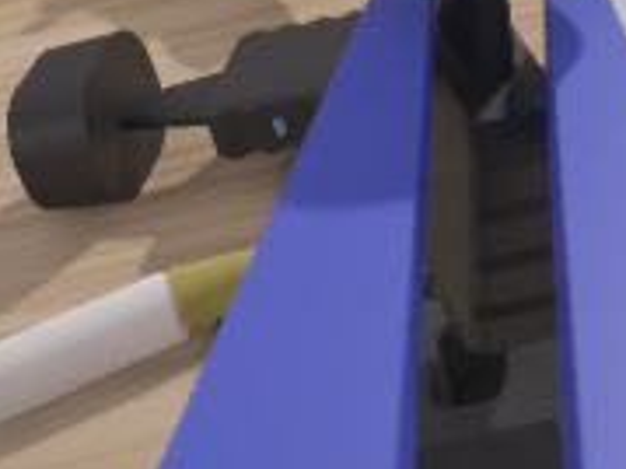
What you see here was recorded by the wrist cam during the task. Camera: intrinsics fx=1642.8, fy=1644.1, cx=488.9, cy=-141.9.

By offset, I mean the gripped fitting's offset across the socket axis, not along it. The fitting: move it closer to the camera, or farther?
Closer
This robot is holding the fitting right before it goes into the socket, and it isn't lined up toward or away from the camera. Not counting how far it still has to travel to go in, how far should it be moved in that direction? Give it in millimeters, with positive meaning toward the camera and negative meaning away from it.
+1.5 mm
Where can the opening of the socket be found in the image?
(469, 359)
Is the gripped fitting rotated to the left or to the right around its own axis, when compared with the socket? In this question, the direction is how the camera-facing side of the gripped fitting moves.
right
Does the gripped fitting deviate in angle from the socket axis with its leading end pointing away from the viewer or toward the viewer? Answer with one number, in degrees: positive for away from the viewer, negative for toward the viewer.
7
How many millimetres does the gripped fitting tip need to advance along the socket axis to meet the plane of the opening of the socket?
3.8 mm
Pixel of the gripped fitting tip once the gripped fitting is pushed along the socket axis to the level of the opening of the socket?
(484, 345)
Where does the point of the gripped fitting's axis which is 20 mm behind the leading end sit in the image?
(475, 183)
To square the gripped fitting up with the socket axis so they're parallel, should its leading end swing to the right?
yes
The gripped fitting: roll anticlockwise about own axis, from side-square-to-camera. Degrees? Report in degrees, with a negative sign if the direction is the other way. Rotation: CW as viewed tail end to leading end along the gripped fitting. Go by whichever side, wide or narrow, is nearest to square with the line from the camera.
19
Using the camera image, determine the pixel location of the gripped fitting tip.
(476, 319)
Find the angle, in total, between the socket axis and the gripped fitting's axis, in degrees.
16
